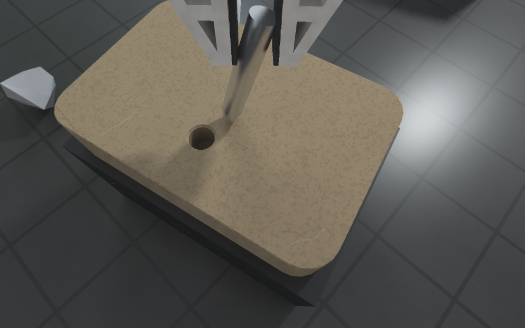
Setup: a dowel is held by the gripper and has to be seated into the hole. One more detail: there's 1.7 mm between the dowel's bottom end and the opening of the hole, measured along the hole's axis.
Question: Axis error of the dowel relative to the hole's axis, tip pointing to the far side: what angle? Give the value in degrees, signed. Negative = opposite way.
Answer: -1

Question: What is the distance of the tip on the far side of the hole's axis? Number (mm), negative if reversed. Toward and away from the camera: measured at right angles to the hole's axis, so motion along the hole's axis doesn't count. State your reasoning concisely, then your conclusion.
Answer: Tip at [229, 115], hole at [201, 137]
Gap along the axis ≈ 1.7 mm
Pushed straight in, it lands at [230, 118]
Its miss has a component of 11.4 px to the far side
Scale that way ≈ 2.73 px/mm
Offset = 11.4 / 2.73 = 4.2 mm
Answer: 4.2

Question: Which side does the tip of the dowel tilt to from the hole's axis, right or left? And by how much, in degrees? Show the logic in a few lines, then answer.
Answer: Tip at [229, 115]
30 mm back along its center line: [257, 35]
If it were straight, that would be at [217, 39]
The difference has a component of 40.7 px right
At about 4.39 px/mm, that's 40.7 / 4.39 = 9.3 mm
Its upper end leans asin(9.3 / 30) = 18° that way, so its tip points left
Answer: 18° left
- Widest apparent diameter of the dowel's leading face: 15 px
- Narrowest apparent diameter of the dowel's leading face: 11 px
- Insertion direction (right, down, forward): [-0.01, 0.42, 0.91]
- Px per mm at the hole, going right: 3.3
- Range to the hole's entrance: 9.6 cm
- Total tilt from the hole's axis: 18°
